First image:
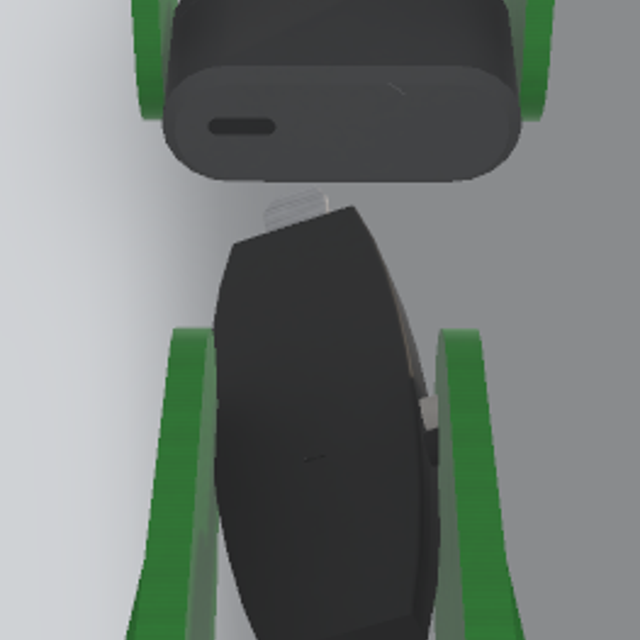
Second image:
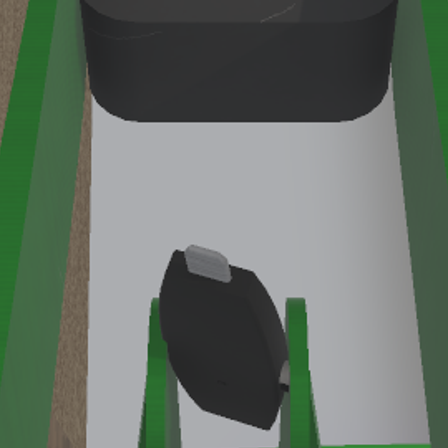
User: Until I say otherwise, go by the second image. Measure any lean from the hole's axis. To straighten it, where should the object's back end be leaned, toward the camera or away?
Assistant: It should be leaned toward the camera.

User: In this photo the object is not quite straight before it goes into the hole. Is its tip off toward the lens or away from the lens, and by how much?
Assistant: Toward the lens, 3°

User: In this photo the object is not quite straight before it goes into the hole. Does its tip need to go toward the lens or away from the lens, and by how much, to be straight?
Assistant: Away from the lens, 3°

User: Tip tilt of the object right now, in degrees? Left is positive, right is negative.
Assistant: +5°

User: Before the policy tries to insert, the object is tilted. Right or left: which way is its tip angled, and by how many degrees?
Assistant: Left, 5 degrees

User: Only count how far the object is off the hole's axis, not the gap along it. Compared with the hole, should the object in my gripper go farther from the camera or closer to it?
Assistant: It should go farther from the camera.

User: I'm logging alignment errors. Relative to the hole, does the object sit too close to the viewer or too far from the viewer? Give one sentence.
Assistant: It sits too close to the viewer.

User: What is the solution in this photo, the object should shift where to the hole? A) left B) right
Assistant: A

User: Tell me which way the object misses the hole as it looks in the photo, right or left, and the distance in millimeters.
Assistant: Right, 4.1 millimeters
